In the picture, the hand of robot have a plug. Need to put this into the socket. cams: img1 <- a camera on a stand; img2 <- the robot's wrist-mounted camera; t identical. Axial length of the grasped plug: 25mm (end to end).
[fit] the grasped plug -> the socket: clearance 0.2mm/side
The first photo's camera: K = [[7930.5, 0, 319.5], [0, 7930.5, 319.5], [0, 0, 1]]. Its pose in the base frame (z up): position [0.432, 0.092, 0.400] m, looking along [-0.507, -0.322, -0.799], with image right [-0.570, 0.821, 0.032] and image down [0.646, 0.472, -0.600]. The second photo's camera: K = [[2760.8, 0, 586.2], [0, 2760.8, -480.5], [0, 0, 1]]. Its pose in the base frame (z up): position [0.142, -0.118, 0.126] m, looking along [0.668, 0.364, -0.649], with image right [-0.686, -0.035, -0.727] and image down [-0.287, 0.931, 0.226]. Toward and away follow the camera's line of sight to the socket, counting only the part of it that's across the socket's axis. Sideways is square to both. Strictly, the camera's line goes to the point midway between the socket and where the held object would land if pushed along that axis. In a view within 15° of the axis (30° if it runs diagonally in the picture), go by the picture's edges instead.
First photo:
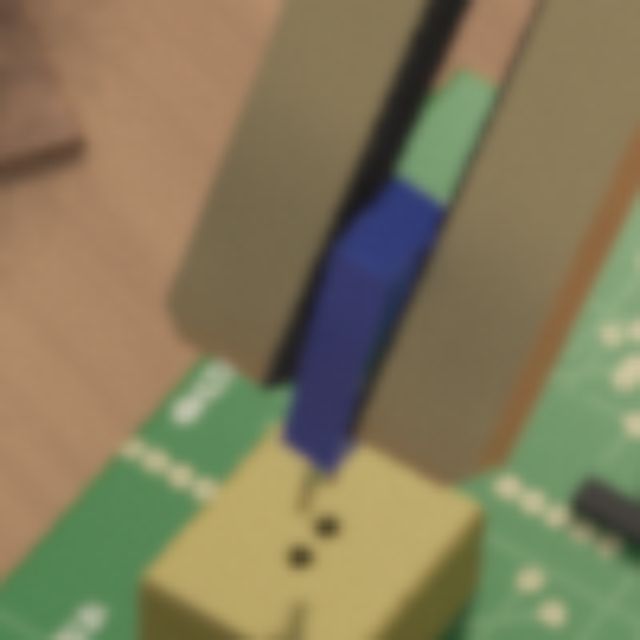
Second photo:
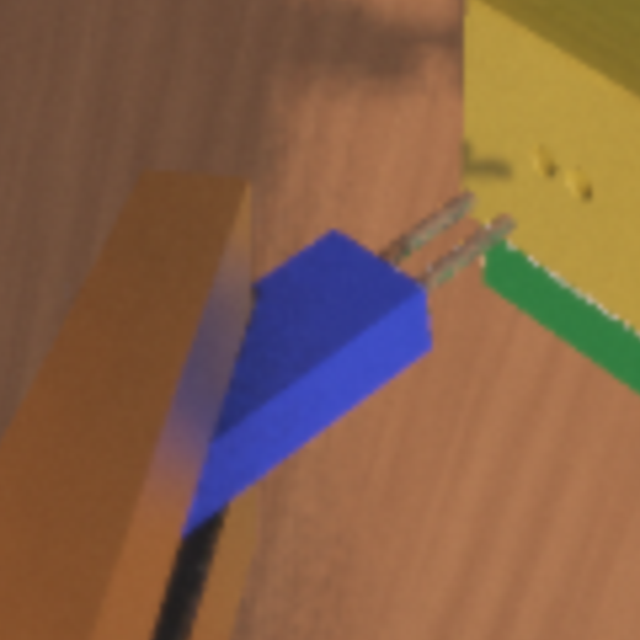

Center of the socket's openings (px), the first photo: (313, 542)
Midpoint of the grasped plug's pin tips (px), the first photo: (315, 494)
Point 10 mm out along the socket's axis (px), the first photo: (319, 433)
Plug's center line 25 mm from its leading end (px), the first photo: (395, 227)
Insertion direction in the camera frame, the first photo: [-0.03, 0.60, 0.80]
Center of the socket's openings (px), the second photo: (561, 173)
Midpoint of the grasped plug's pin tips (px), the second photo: (489, 210)
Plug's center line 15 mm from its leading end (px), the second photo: (242, 388)
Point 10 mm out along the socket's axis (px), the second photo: (400, 257)
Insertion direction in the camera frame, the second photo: [0.73, -0.23, 0.65]
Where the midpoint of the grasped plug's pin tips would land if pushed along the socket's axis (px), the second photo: (561, 173)
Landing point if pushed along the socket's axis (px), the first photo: (313, 542)
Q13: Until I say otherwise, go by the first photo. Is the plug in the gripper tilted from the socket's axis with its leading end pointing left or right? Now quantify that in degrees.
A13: Left, 8°
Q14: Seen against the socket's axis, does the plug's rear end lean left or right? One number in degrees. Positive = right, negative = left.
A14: 8
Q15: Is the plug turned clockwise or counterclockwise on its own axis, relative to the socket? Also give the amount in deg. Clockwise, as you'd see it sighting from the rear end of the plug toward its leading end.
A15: Can't tell exactly from this view: probably between 23° clockwise and 6° counterclockwise. I'd look again from closer, or from another side.
